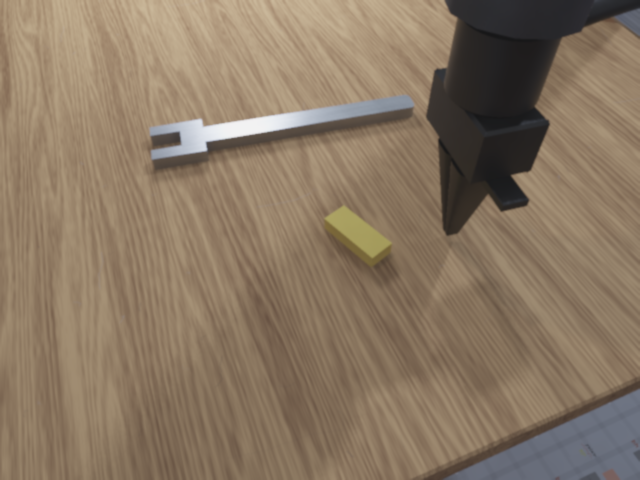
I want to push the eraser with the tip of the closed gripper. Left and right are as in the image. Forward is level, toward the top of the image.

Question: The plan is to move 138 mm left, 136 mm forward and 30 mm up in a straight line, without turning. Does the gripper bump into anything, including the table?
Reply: No.
